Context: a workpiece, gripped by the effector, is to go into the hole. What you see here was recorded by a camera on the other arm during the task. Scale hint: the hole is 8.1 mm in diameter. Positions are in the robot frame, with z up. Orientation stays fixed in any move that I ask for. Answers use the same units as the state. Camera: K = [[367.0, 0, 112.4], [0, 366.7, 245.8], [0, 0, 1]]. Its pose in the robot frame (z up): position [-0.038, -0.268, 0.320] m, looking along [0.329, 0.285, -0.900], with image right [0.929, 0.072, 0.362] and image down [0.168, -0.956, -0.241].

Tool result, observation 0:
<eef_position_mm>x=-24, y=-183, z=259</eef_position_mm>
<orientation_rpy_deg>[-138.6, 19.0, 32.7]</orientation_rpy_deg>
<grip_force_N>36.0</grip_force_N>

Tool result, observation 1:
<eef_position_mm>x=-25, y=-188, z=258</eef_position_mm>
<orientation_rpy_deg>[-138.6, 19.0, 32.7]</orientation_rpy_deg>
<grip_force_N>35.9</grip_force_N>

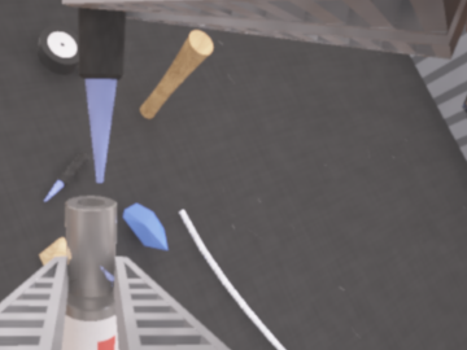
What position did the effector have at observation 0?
x=-24, y=-183, z=259
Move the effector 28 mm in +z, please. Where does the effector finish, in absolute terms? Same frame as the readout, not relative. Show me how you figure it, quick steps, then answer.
Now at x=-25, y=-188, z=258
Move by x=0, y=0, z=28
x: -25 + 0 = -25
y: -188 + 0 = -188
z: 258 + 28 = 286
=> x=-25, y=-188, z=286
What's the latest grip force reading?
35.9 N
